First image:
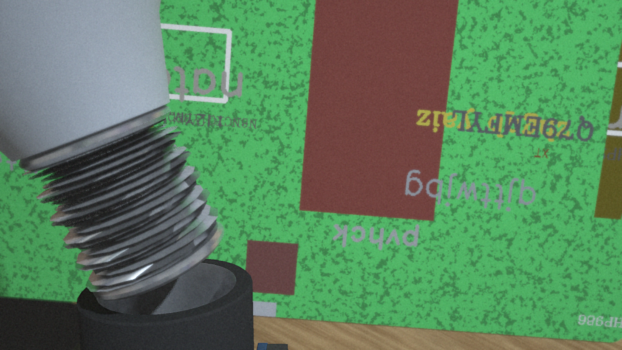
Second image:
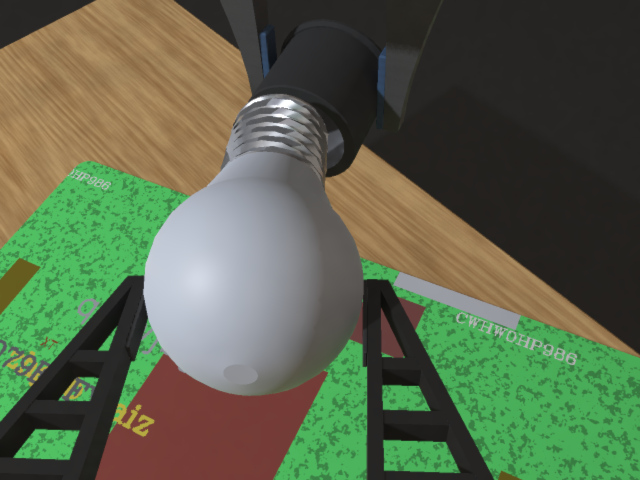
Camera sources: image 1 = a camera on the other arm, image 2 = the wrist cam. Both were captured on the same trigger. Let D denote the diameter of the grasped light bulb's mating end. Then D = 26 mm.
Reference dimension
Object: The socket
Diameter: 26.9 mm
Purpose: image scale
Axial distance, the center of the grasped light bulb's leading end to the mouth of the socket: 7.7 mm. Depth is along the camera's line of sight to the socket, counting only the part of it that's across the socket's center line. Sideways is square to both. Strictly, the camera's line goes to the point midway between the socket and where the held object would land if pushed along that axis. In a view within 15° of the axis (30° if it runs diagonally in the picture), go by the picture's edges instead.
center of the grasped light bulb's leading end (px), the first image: (162, 260)
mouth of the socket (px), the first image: (169, 284)
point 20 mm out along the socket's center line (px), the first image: (164, 188)
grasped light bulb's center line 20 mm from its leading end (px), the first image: (112, 162)
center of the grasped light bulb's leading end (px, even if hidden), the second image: (280, 133)
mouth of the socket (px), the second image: (299, 135)
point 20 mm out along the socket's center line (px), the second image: (269, 185)
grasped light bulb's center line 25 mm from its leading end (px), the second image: (270, 193)
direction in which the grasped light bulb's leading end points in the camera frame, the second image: [0.05, -0.69, 0.72]
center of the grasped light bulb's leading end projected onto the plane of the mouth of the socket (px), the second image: (292, 115)
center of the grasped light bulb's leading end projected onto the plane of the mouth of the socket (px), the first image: (164, 299)
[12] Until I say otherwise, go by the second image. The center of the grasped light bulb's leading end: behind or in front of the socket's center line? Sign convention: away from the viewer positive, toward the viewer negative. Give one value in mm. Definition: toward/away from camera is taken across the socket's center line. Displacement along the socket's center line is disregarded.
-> -5.5
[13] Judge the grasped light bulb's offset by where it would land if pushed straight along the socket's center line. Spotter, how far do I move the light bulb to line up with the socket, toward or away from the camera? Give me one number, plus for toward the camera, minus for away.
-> -5.5 mm
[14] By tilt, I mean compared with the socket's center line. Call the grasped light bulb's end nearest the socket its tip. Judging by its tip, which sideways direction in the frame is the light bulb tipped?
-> Left
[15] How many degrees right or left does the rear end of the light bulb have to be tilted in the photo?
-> 13.0° left.
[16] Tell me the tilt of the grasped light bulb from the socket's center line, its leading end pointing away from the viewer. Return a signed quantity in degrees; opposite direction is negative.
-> 16.9
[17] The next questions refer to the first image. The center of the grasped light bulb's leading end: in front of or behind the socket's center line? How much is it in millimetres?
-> 7.1 mm in front
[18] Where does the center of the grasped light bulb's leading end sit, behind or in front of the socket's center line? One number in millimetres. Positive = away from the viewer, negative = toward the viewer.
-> -7.1
